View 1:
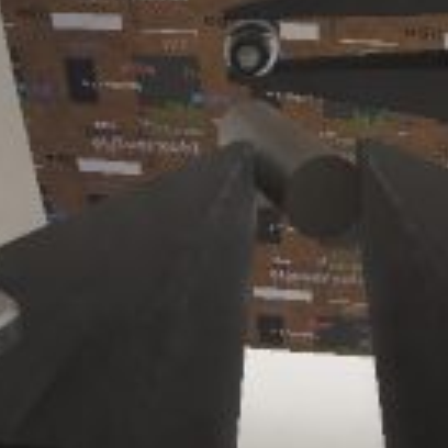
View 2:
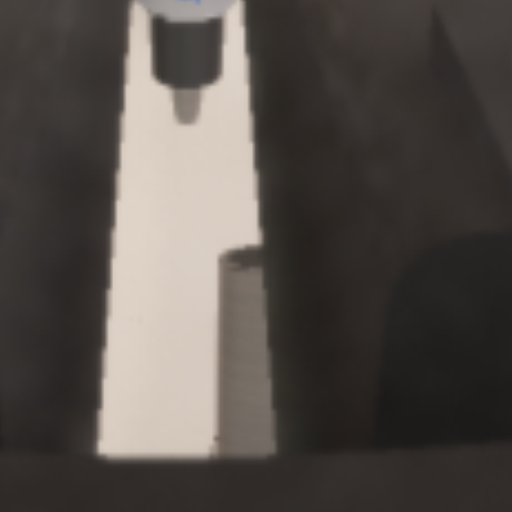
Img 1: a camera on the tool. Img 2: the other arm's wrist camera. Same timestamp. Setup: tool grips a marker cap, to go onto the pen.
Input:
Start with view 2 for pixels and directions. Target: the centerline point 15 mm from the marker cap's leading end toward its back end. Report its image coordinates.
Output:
x=264, y=363
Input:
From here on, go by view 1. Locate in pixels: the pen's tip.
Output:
x=246, y=61
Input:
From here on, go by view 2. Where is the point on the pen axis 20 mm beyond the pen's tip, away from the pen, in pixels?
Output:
x=187, y=253
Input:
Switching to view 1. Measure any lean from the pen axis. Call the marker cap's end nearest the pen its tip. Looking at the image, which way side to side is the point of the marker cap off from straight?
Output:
Left
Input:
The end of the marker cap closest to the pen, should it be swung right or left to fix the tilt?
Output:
It should be swung right.
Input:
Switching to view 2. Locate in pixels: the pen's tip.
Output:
x=187, y=119
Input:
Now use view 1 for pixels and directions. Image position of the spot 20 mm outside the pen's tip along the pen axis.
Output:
x=240, y=79
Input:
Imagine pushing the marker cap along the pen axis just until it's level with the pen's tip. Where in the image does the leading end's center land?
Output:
x=255, y=109
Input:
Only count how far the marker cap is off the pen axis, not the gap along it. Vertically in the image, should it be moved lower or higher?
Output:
Higher
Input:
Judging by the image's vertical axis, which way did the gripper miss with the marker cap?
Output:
Down
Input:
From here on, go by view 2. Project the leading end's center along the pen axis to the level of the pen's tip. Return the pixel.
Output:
x=271, y=124
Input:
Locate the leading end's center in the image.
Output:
x=267, y=257
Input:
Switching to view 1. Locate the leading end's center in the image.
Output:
x=250, y=132
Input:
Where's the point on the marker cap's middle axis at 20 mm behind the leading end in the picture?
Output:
x=279, y=157
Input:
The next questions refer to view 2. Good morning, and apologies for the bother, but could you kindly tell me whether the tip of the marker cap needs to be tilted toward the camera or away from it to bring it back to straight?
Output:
Toward
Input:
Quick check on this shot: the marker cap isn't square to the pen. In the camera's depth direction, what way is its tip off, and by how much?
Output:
Away from the camera, 17°
